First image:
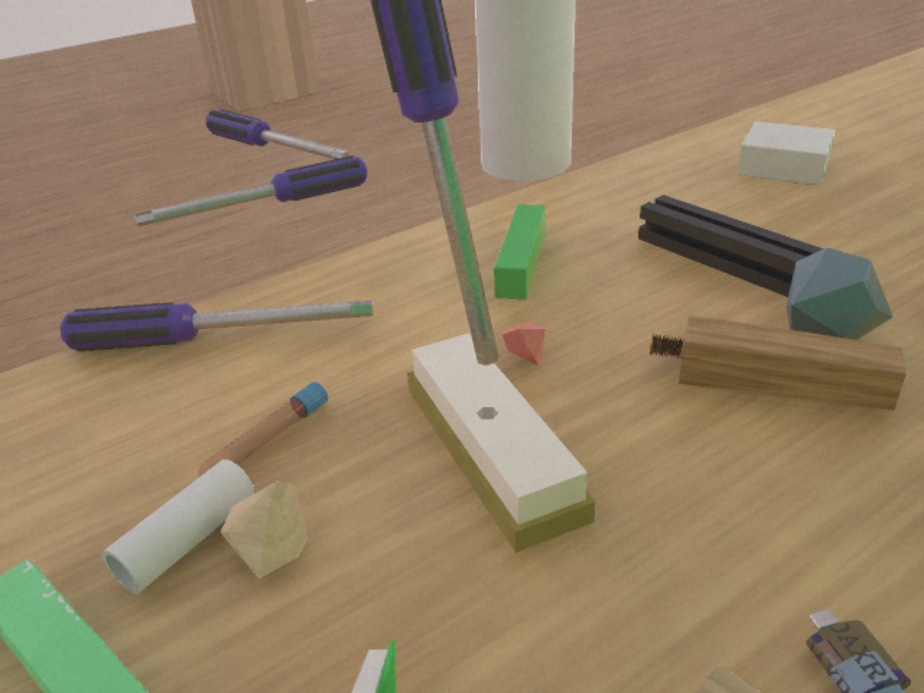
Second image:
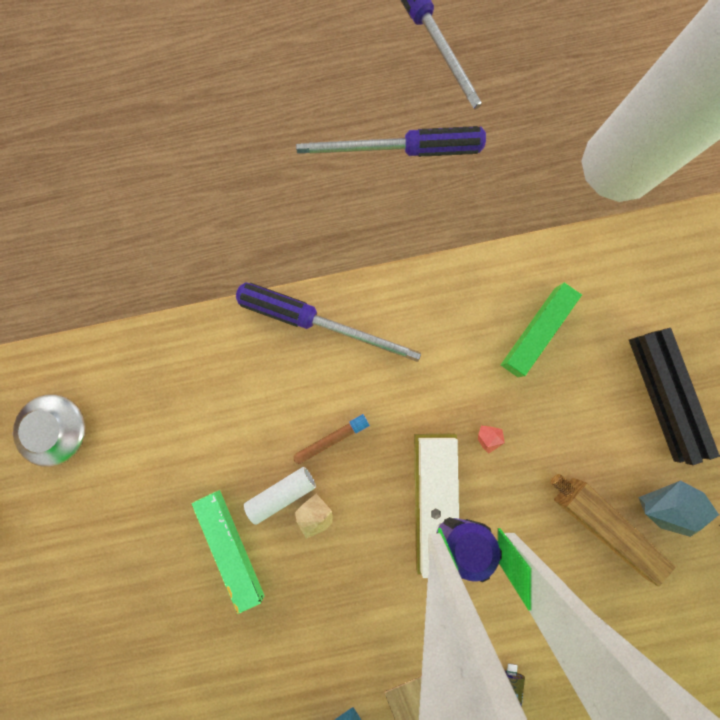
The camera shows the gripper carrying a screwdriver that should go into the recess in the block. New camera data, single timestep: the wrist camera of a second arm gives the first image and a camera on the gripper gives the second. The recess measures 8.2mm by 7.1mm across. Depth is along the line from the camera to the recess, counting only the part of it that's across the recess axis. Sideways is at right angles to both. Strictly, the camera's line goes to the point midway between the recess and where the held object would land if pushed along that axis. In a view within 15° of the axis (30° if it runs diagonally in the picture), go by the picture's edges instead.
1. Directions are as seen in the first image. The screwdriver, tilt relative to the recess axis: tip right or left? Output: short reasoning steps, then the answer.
Tip at (488, 361)
50 mm back along its center line: (457, 224)
If it were straight, that would be at (483, 230)
The difference has a component of 26.6 px left
At about 3.17 px/mm, that's 26.6 / 3.17 = 8.4 mm
Its rear end leans asin(8.4 / 50) = 10° that way, so its tip points right
Answer: Right
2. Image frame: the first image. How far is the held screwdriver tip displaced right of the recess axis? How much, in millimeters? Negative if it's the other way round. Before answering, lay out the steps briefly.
Tip at (488, 361), recess at (487, 413)
Gap along the axis ≈ 25.0 mm
Pushed straight in, it lands at (490, 417)
Its miss has a component of 3.2 px right
Scale that way ≈ 2.74 px/mm
Offset = 3.2 / 2.74 = 1.2 mm
Answer: 1.2
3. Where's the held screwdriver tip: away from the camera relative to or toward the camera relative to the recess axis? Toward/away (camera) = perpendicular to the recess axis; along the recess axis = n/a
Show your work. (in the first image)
The first image: tip at (488, 361), recess at (487, 413)
The second image: tip at (441, 528), recess at (435, 514)
Let g be the gap along the axis, d the offset away from the first image's camera, and s the offset to the right in the first image
s ≈ 1.2 mm
In the first image it looks 17.8 mm out along the axis: 0.77 g + 0.63 d = 17.8
In the second image it looks -1.3 mm across the axis (right is positive): 0.81 d + 0.58 s = -1.3
Solving: g = 25.1 mm, d = -2.5 mm
Answer: Toward
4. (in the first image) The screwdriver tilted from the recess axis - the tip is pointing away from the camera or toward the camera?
Toward
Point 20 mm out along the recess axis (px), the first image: (485, 369)
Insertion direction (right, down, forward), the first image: [0.05, 0.82, 0.57]
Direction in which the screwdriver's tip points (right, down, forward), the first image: [0.21, 0.89, 0.41]
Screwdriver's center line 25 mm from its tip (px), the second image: (445, 530)
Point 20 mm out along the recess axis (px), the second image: (440, 521)
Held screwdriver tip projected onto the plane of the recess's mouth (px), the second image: (436, 518)
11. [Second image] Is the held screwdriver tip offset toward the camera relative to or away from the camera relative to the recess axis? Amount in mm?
Away, 2.4 mm
